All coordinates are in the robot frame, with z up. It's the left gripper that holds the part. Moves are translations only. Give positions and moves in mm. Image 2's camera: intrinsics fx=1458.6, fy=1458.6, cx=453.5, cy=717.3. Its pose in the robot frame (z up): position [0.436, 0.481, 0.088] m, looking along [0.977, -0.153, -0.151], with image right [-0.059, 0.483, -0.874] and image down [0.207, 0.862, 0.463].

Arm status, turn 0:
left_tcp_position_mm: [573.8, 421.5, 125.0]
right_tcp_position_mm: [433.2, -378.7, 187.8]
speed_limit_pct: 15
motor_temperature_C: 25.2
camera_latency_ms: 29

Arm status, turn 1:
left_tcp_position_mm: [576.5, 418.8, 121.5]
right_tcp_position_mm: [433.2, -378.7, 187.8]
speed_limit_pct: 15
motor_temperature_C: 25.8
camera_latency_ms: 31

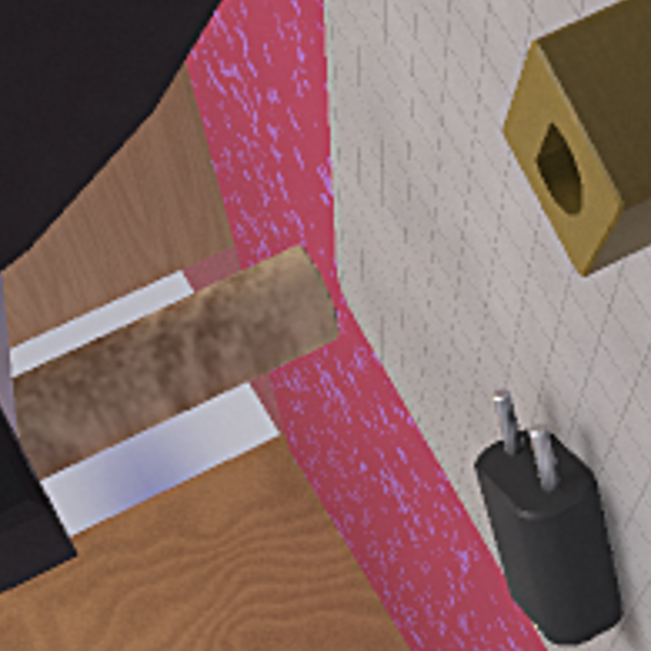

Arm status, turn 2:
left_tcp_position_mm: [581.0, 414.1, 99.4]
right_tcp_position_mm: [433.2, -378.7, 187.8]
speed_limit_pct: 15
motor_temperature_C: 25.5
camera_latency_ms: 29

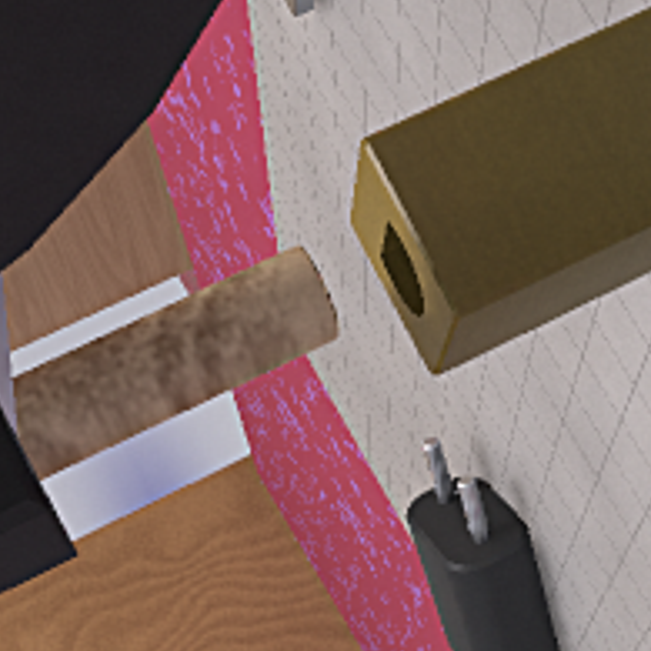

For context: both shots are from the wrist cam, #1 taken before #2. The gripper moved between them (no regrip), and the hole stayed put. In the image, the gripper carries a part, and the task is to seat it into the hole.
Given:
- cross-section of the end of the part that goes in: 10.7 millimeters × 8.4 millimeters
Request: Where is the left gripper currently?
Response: [581.0, 414.1, 99.4]
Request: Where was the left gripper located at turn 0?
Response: [573.8, 421.5, 125.0]
